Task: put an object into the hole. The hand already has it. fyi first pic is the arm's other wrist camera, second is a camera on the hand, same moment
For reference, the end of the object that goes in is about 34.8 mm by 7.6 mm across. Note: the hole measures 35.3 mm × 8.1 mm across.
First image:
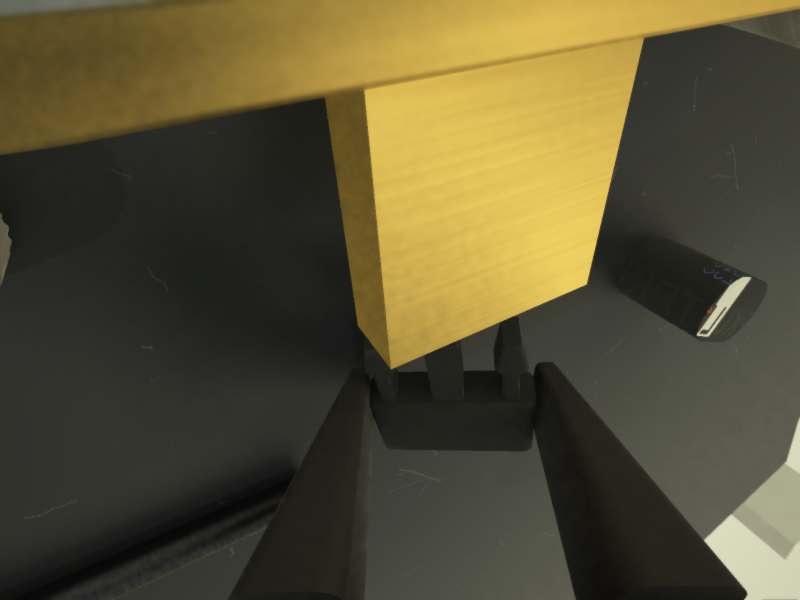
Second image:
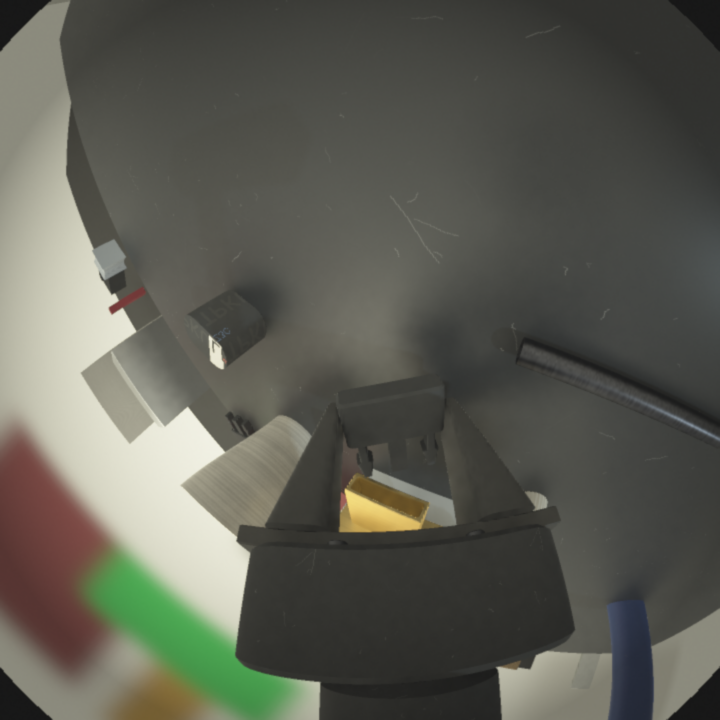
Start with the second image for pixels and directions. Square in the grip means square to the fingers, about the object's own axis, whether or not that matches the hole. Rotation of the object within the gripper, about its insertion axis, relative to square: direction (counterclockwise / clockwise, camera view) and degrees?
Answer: counterclockwise, 6°
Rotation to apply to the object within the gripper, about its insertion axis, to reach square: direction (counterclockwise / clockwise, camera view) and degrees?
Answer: clockwise, 6°
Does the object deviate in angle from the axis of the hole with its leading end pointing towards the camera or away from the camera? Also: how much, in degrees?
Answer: 8 deg towards
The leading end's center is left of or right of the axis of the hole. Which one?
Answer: right
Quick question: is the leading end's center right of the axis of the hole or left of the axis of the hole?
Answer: right
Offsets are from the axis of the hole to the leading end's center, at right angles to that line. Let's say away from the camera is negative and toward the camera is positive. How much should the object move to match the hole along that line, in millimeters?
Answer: +9.7 mm
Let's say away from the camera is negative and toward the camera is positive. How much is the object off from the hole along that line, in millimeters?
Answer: -9.7 mm
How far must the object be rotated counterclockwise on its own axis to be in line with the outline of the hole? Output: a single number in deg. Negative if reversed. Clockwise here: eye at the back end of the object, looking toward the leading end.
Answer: -35
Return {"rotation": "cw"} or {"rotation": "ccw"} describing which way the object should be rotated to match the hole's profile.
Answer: {"rotation": "cw"}
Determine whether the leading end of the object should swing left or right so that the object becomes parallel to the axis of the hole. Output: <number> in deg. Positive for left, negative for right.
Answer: 7
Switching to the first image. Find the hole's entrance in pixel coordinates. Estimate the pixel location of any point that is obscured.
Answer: (476, 306)
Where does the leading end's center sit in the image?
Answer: (440, 333)
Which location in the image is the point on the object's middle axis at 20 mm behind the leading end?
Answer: (449, 387)
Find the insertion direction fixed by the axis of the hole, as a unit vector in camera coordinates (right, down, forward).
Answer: [-0.06, -0.80, -0.60]
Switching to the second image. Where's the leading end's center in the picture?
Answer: (398, 464)
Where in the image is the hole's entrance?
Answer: (386, 496)
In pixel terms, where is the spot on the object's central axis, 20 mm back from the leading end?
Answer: (395, 433)
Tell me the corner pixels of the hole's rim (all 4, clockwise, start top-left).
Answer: (358, 475), (425, 503), (418, 518), (349, 488)
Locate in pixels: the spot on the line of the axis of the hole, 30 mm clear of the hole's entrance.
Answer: (388, 463)
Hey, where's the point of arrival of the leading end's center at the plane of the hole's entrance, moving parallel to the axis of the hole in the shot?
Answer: (397, 479)
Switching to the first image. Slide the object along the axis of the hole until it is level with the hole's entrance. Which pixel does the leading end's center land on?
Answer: (440, 277)
